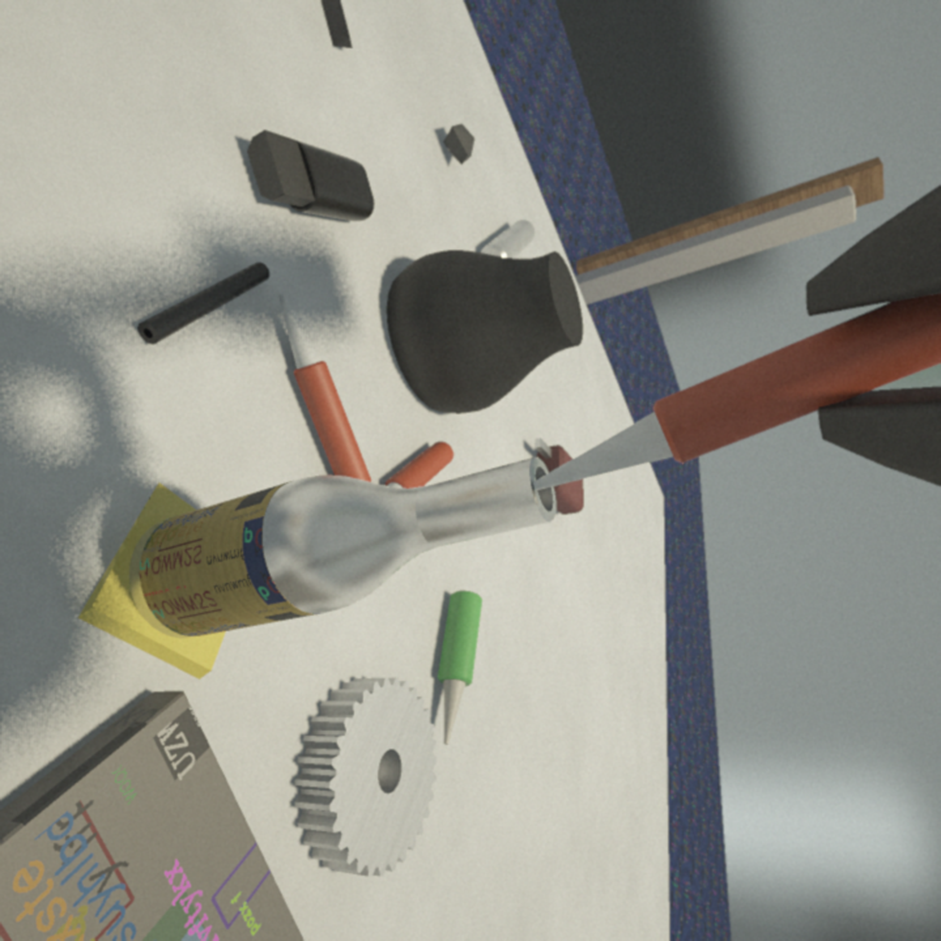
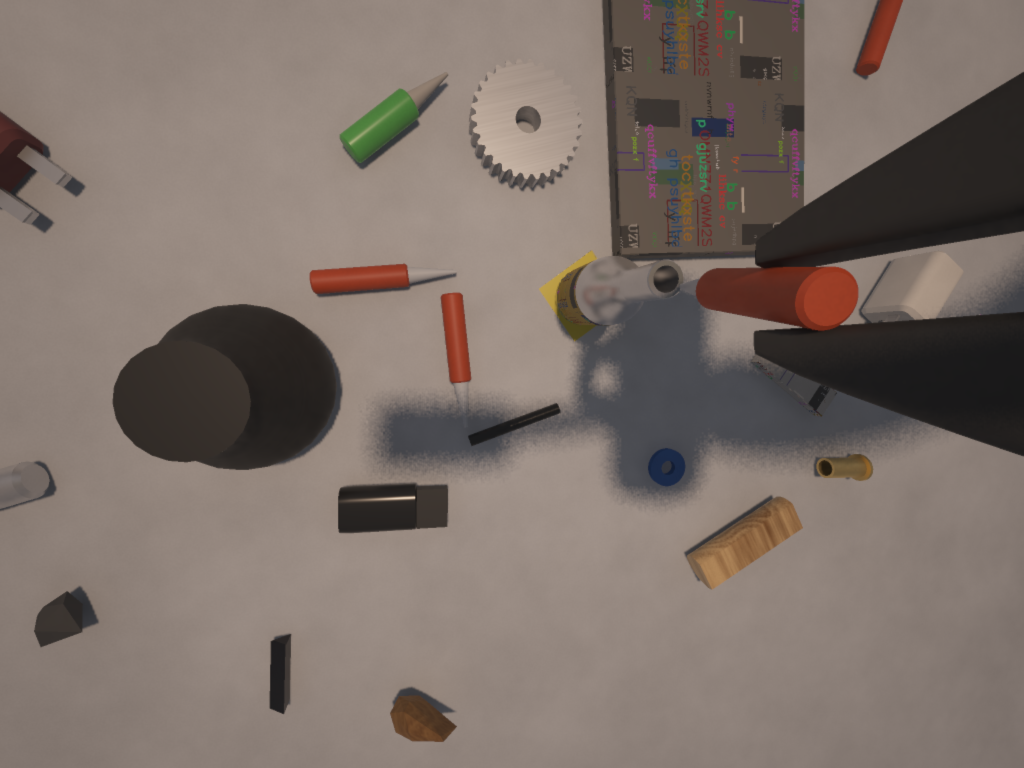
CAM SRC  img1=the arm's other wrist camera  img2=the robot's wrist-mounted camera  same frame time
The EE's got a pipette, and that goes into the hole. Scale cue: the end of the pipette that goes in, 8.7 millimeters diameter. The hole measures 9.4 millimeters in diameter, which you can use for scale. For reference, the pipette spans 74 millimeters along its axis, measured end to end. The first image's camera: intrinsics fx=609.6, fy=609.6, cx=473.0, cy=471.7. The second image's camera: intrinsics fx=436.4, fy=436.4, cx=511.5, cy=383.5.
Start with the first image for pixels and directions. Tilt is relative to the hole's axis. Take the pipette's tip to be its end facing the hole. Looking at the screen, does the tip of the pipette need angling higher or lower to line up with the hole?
Higher
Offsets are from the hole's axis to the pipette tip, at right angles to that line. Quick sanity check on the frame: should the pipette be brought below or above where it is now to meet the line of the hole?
Below
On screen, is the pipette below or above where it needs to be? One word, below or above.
above
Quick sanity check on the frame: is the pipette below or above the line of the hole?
Above
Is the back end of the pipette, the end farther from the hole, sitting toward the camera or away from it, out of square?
Away from it
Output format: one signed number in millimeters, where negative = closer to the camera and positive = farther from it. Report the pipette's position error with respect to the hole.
-6.2
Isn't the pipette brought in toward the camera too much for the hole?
Yes
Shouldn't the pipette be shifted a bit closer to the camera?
No
